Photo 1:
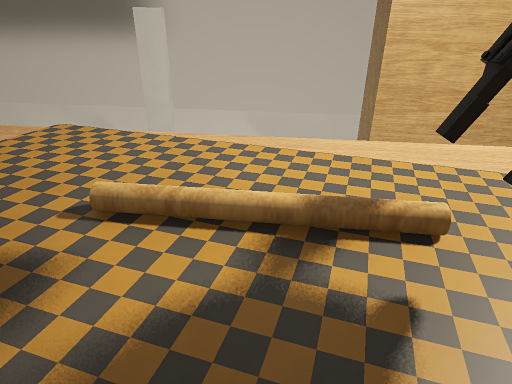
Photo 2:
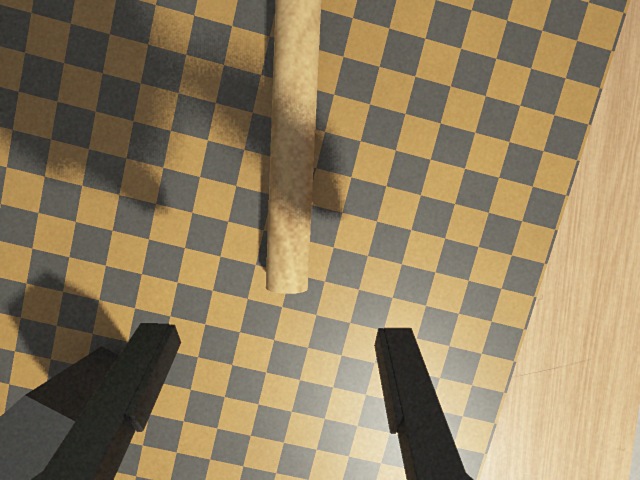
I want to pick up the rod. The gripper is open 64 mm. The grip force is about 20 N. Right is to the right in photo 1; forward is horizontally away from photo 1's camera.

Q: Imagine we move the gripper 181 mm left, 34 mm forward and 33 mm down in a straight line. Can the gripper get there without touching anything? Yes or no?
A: Yes
